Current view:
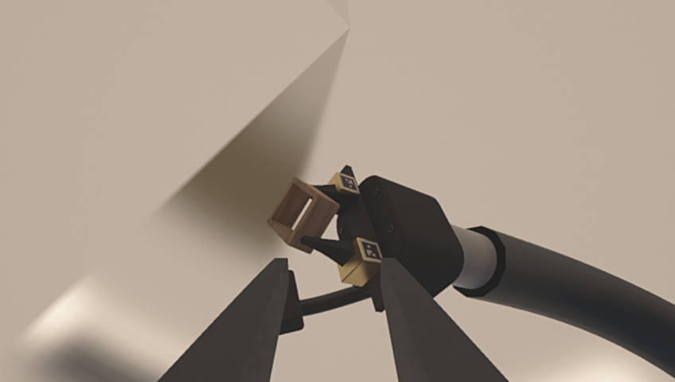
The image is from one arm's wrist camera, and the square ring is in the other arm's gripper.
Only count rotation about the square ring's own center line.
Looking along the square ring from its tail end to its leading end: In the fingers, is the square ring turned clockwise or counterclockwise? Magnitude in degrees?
28 degrees clockwise
